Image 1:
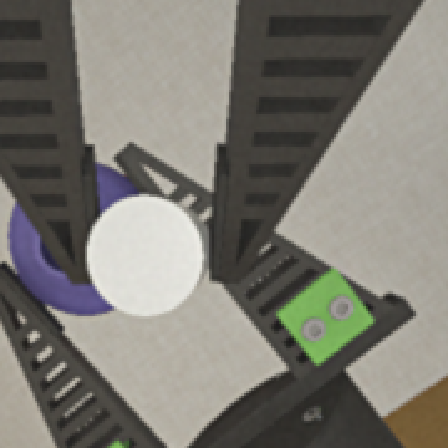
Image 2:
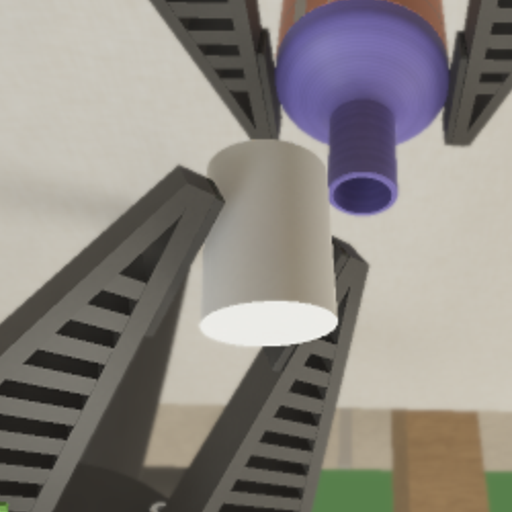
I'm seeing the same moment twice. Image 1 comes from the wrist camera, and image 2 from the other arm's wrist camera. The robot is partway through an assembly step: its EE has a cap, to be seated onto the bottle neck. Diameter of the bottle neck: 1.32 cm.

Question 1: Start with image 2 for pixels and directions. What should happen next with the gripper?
Tilt the cap's rear end 5 deg to the left and 5 deg nearer to the camera, pivoting on its leading end. Move the cap 16.0 mm to the right and 12.1 mm further from the camera. Then push it straight on.
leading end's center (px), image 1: (164, 251)
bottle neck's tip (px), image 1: (65, 245)
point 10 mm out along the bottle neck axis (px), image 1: (57, 247)
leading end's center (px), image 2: (267, 175)
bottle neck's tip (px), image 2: (362, 196)
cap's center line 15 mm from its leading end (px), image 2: (269, 261)
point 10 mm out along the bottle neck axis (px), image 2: (362, 241)
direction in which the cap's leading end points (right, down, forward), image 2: [-0.09, -0.90, 0.42]
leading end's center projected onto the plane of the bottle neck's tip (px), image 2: (271, 144)
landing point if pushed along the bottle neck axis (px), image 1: (164, 249)
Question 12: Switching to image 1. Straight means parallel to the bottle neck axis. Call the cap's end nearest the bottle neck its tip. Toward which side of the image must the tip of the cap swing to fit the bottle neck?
Left
